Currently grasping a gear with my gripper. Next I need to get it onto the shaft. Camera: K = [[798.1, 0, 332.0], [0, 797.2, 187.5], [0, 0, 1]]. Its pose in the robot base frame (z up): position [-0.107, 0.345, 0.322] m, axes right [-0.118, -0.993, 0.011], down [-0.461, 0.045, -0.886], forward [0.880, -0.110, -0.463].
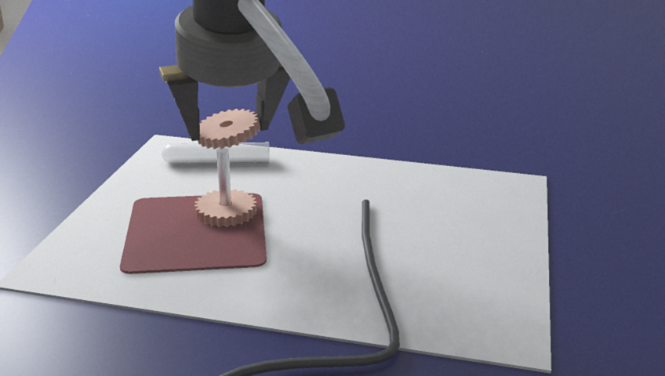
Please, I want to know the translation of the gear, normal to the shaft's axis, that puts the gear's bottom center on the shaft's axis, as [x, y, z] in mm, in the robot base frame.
[0.6, 5.5, 0.0]
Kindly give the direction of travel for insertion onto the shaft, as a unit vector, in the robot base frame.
[0.00, 0.00, -1.00]
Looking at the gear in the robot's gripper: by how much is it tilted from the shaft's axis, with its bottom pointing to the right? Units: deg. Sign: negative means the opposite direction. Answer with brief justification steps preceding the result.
Bottom at [228, 133]
10 mm back along its center line: [225, 121]
If it were straight, that would be at [228, 121]
The difference has a component of 2.4 px to the left
At about 1.31 px/mm, that's 2.4 / 1.31 = 1.8 mm
Its top leans asin(1.8 / 10) = 10° that way, so its bottom points to the right
Final answer: 10
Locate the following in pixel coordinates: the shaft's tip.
[222, 150]
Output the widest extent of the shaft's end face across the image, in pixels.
12 px
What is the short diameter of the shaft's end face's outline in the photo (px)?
5 px
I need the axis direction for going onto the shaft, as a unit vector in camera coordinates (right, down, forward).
[-0.01, 0.89, 0.46]
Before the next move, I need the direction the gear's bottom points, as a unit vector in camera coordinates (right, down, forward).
[0.17, 0.84, 0.52]
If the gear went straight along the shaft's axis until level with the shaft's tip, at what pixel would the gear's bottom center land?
[229, 150]
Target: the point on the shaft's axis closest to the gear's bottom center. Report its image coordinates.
[221, 133]
